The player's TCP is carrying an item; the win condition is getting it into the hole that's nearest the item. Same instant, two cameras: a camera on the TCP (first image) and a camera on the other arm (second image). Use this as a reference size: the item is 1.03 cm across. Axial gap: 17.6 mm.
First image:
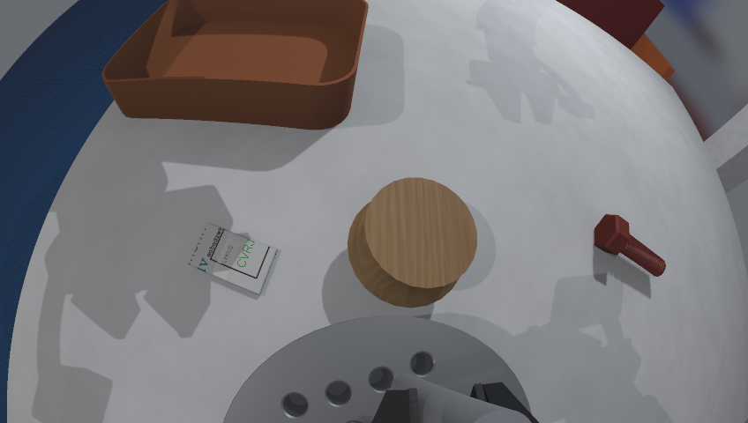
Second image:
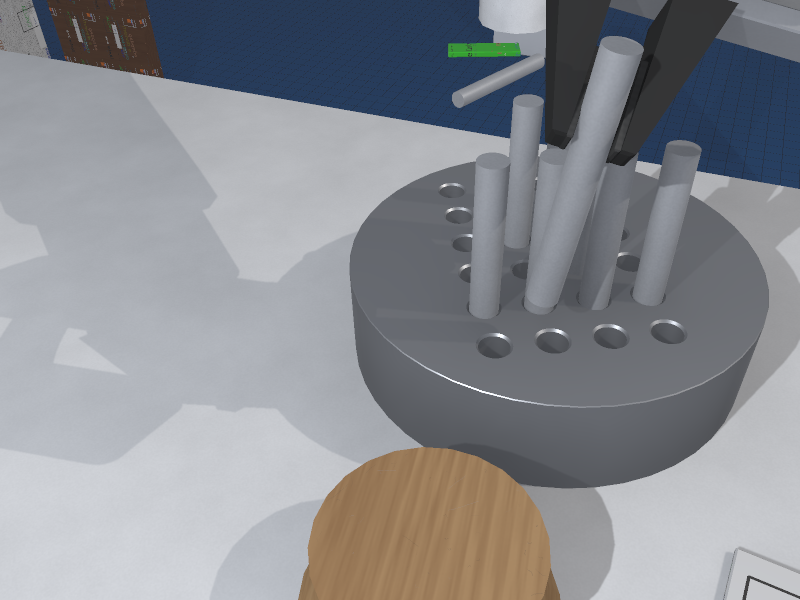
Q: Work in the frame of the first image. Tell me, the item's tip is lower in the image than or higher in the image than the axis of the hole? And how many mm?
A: lower, 0.7 mm
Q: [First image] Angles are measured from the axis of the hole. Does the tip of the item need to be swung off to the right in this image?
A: No.
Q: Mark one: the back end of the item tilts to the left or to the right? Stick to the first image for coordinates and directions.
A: left
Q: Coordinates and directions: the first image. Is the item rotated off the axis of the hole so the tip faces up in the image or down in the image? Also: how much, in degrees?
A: down, 2°
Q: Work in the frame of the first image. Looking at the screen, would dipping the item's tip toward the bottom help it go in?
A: No
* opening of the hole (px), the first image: (382, 379)
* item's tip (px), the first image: (404, 386)
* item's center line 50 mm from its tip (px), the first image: (434, 408)
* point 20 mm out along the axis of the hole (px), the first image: (392, 386)
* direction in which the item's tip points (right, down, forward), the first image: [-0.05, 0.46, 0.88]
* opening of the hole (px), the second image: (552, 340)
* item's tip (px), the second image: (542, 296)
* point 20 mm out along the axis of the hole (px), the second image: (559, 293)
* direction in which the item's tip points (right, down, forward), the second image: [-0.10, 0.72, 0.69]
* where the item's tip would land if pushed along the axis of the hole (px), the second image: (537, 337)
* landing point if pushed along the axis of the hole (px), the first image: (393, 380)
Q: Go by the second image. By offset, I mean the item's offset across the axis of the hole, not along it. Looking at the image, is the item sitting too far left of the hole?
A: Yes
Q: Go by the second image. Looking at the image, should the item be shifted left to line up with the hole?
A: No
